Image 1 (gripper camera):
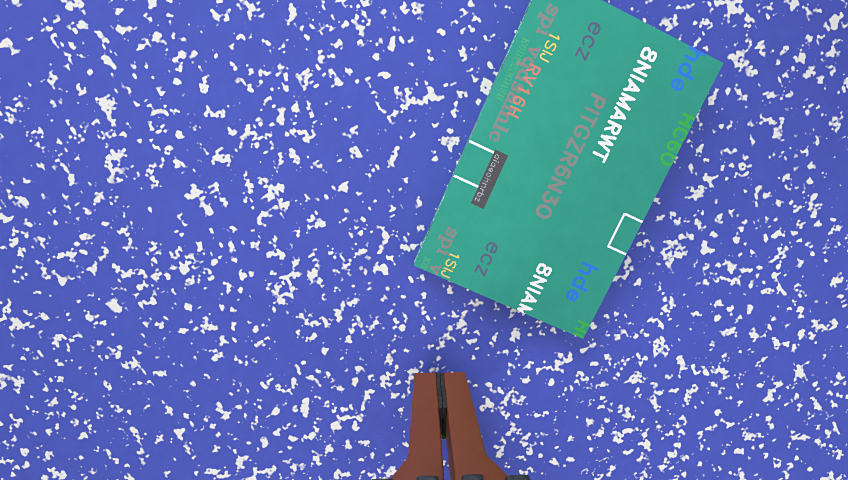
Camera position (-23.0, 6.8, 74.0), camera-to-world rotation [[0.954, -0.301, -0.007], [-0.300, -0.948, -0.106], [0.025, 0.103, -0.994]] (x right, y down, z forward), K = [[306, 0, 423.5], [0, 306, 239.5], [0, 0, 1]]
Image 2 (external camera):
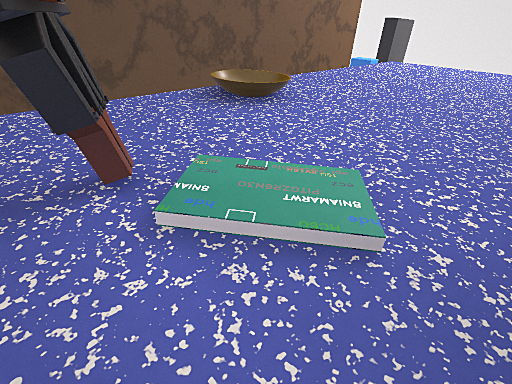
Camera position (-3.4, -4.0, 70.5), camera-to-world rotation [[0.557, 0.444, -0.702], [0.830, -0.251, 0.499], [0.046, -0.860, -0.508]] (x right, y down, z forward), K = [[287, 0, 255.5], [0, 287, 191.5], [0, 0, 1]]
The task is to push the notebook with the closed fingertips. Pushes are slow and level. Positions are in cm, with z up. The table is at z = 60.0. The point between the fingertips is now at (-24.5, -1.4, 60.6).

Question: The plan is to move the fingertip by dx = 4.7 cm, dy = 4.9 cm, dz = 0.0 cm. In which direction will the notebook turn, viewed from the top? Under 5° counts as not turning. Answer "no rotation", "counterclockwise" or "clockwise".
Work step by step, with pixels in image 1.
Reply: The push goes from (439, 388) to (508, 258).
In image 1, it goes mostly up.
The center of mass is at (559, 168).
The push's line passes through the center of mass.
Pushing up, through the center of mass, slides it with almost no turn.
Answer: no rotation

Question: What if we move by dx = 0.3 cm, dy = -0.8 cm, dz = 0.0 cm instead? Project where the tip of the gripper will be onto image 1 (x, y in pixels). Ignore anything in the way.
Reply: (449, 401)

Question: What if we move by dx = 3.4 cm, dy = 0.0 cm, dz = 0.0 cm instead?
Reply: (509, 366)

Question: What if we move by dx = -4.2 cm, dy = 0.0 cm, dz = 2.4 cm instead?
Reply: (339, 456)

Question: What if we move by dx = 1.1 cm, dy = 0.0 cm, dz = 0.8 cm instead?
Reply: (463, 391)

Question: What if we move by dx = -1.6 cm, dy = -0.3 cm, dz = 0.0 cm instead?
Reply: (408, 405)

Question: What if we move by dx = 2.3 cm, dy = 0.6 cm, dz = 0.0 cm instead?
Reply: (483, 362)
